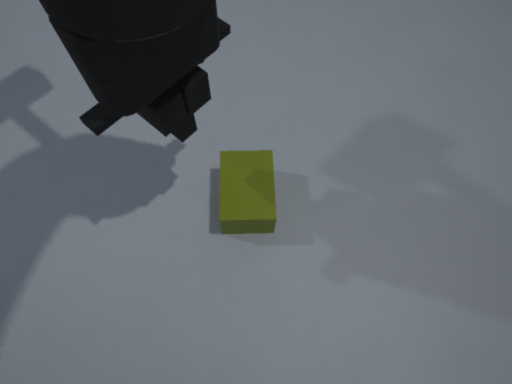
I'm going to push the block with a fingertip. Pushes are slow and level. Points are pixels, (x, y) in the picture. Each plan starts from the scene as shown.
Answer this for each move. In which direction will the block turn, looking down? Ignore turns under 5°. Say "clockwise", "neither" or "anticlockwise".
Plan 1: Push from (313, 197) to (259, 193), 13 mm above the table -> neither
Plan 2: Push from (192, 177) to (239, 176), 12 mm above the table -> clockwise
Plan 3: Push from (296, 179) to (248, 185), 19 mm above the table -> anticlockwise
